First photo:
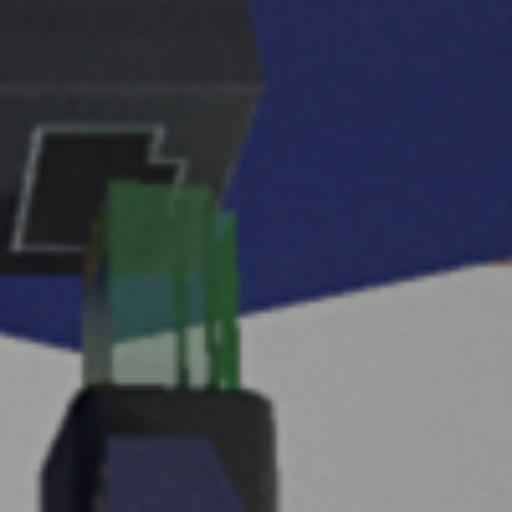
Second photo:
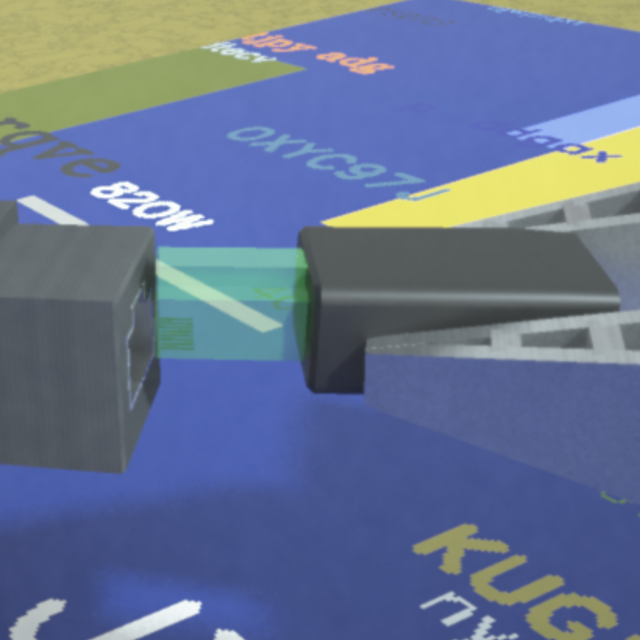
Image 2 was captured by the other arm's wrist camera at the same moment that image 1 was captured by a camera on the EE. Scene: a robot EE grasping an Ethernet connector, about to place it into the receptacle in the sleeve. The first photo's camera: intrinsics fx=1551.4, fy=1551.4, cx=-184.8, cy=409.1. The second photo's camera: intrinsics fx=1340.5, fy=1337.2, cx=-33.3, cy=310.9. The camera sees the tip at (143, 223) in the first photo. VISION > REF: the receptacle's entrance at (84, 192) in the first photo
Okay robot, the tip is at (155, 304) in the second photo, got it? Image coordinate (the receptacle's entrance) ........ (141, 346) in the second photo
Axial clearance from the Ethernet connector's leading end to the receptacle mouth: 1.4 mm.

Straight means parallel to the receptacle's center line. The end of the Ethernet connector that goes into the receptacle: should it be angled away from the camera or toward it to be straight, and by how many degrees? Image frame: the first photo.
Away from the camera, 9.6°
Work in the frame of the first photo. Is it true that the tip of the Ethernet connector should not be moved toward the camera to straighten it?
Yes
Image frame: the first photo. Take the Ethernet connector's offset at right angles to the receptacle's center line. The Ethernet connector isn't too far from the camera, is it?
Yes, it is.
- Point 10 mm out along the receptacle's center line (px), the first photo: (99, 315)
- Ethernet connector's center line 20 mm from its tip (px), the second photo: (352, 307)
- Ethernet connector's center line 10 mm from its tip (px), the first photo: (146, 360)
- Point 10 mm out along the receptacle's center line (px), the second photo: (237, 351)
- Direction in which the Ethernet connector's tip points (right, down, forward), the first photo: [0.05, -0.94, 0.34]
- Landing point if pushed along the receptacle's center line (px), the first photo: (140, 207)
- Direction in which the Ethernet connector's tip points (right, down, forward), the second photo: [-0.99, -0.02, 0.13]
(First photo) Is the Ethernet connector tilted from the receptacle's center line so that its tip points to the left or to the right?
Right
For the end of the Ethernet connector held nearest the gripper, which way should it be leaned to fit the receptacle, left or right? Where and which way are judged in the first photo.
right
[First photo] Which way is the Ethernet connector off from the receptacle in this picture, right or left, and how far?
Right, 3.6 mm
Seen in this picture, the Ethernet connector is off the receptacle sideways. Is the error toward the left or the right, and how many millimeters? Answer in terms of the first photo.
Toward the right, 3.6 mm
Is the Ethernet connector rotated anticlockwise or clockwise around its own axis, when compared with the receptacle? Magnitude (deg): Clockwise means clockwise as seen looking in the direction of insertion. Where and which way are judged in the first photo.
0.0°
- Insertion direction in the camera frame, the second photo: [-0.95, -0.04, 0.32]
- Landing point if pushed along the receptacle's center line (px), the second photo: (142, 304)
